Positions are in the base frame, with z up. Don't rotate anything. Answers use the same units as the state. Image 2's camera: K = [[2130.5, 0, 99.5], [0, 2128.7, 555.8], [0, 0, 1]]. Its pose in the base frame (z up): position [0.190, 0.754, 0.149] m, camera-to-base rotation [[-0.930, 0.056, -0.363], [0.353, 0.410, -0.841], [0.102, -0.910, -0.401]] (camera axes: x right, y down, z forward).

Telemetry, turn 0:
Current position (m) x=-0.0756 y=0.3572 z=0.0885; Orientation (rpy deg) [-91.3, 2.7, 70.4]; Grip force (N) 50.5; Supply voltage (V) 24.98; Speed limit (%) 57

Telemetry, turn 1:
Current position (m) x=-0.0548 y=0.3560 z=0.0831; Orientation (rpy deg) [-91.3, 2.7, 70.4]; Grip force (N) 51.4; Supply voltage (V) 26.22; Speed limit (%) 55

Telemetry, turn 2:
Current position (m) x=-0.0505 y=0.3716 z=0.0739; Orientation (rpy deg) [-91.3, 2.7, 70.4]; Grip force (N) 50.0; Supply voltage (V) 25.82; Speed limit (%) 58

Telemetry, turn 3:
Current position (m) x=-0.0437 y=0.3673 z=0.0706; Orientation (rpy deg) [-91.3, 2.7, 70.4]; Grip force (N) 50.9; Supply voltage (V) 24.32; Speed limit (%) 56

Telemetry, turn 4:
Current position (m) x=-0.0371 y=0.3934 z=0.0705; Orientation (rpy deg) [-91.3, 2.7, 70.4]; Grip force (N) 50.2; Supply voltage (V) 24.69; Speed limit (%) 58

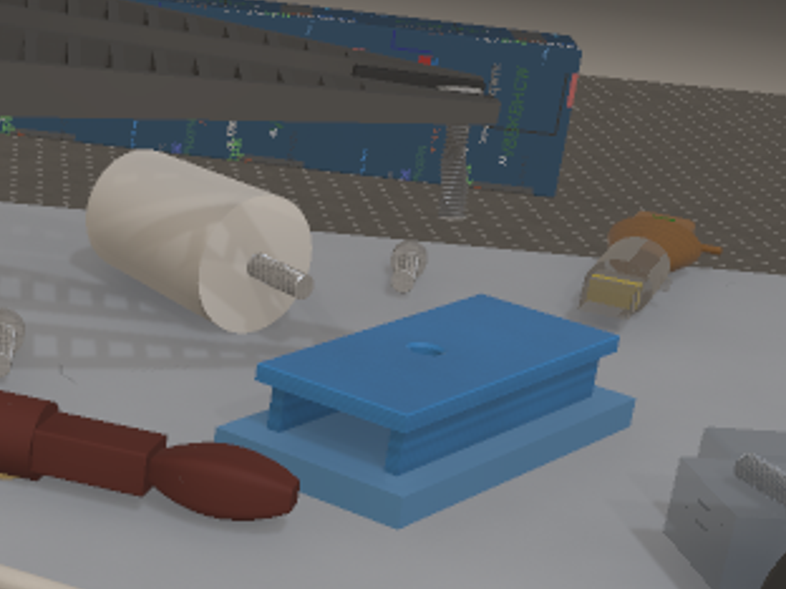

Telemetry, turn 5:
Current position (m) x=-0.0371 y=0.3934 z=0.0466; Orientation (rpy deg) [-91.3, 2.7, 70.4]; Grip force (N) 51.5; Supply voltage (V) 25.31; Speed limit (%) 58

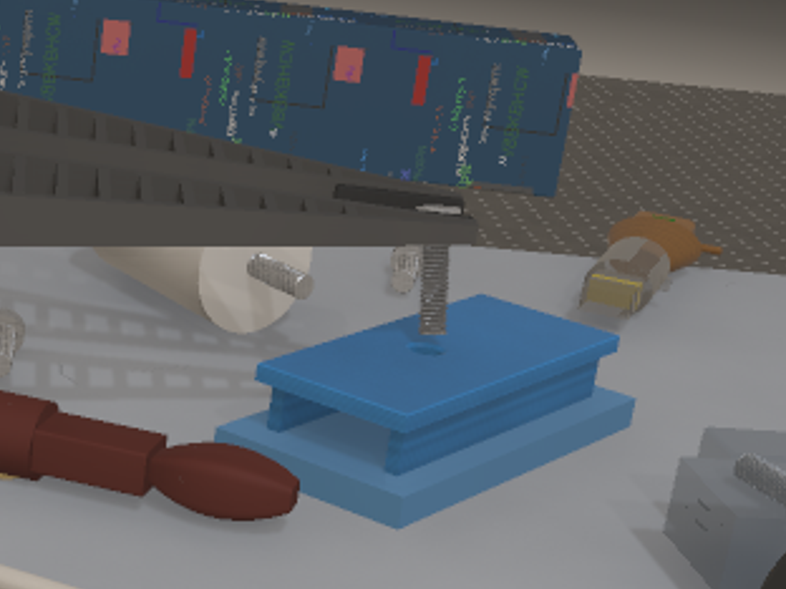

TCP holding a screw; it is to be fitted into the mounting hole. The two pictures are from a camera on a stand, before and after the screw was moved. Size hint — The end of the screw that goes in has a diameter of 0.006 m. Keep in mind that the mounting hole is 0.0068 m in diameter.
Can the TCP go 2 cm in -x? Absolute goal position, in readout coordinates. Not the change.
x=-0.0571 y=0.3934 z=0.0466
